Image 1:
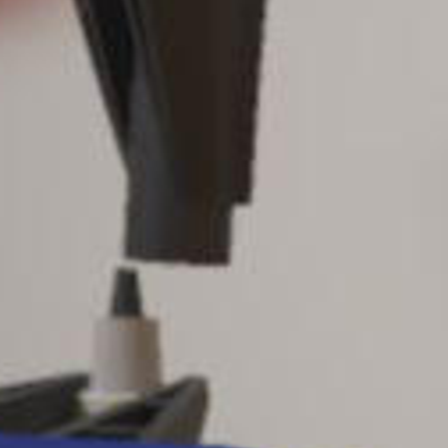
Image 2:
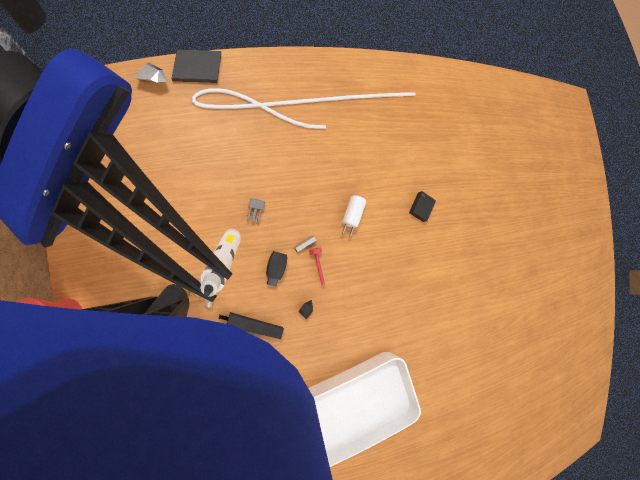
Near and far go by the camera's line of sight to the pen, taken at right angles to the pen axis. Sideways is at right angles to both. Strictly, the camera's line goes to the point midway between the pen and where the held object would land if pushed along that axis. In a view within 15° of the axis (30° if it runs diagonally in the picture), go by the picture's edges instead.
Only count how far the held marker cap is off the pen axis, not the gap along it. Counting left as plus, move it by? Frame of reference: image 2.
-15 mm
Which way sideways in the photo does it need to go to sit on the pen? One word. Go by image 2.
right
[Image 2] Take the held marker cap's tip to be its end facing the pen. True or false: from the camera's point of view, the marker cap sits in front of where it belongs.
False
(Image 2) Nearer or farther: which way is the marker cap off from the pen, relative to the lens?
Farther
